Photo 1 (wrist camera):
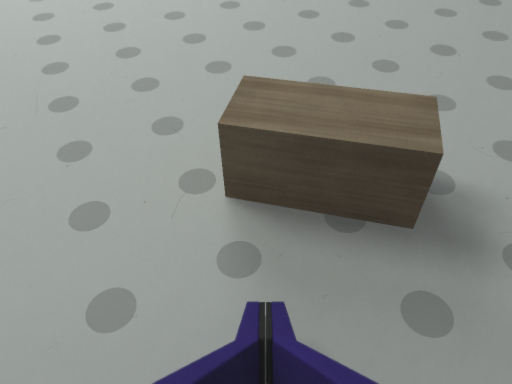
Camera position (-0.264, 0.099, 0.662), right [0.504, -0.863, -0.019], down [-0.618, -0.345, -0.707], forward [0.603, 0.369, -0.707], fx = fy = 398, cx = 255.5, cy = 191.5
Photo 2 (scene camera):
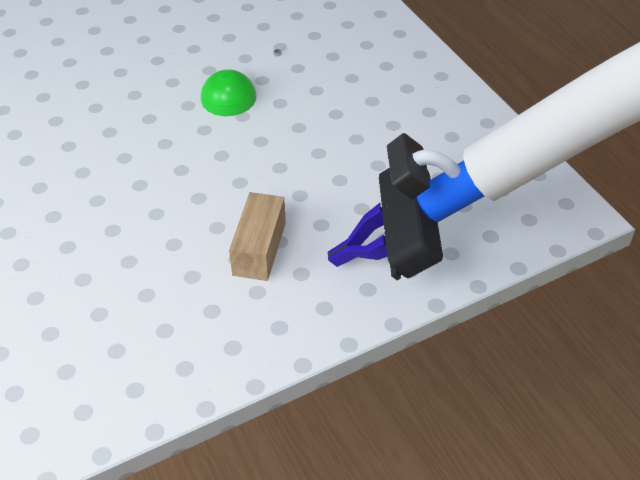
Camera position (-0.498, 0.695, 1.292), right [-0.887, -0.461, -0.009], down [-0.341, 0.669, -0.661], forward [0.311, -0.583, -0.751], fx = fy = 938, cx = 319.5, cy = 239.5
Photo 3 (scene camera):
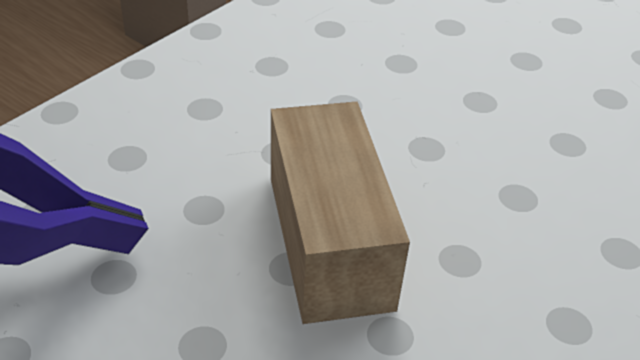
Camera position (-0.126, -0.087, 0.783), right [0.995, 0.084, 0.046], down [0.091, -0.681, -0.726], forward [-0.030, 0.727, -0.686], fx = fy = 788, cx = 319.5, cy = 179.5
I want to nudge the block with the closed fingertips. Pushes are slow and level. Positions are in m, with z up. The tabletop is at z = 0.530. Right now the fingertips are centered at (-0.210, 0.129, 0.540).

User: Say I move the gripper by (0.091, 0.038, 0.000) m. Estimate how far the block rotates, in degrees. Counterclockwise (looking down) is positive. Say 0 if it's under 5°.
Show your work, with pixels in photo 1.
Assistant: The push goes from (265, 324) to (289, 140).
In photo 1, it goes mostly up.
The center of mass is at (325, 149). Projected to the push's height, it's at (323, 167).
The push's line passes left of the center of mass.
Pushing up, left of the center of mass, turns it clockwise.
Answer: -46
